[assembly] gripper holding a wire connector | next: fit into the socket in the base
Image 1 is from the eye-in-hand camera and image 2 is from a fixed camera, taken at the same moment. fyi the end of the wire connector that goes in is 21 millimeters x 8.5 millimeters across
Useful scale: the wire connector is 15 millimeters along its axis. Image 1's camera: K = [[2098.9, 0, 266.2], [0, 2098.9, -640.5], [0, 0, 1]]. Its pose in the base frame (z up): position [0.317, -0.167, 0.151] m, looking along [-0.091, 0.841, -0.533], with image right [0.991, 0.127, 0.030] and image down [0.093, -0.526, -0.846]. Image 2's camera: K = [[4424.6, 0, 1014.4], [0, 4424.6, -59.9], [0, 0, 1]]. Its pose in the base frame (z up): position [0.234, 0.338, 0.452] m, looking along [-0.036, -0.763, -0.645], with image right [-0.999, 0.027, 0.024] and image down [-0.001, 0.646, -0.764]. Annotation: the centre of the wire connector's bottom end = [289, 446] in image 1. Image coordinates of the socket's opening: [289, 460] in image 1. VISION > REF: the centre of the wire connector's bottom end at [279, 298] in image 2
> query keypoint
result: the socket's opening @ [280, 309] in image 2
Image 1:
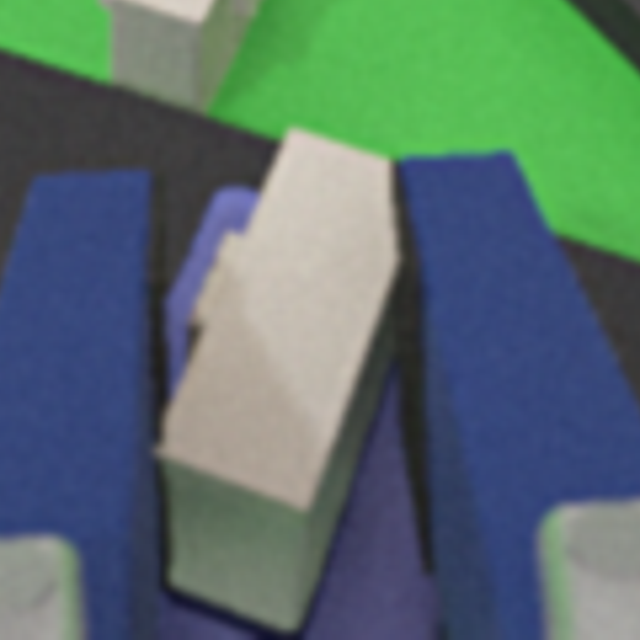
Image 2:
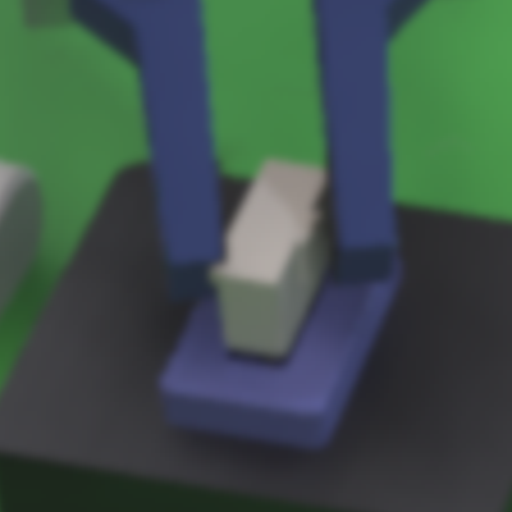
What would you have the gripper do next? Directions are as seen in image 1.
It's lined up and straight, so push it straight in.
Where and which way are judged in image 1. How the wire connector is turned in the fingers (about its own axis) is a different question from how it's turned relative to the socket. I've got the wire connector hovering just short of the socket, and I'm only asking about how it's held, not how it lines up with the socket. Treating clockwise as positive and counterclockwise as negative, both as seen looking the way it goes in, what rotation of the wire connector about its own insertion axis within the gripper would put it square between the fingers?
-23°
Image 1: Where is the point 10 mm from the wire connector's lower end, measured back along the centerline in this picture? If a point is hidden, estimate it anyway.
[295, 351]
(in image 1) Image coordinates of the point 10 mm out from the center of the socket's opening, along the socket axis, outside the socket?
[295, 367]
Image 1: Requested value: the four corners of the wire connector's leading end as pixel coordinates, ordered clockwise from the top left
[282, 282], [404, 324], [297, 637], [161, 582]
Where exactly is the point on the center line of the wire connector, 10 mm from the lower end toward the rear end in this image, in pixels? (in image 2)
[273, 245]
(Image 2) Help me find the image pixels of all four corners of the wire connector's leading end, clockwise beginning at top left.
[275, 241], [334, 251], [284, 357], [224, 347]
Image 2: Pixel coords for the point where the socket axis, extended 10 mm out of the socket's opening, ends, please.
[274, 256]
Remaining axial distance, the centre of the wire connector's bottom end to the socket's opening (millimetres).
2 mm
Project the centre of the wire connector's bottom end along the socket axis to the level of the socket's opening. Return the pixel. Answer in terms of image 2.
[281, 308]
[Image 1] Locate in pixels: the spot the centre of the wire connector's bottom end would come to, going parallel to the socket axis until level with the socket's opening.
[288, 463]
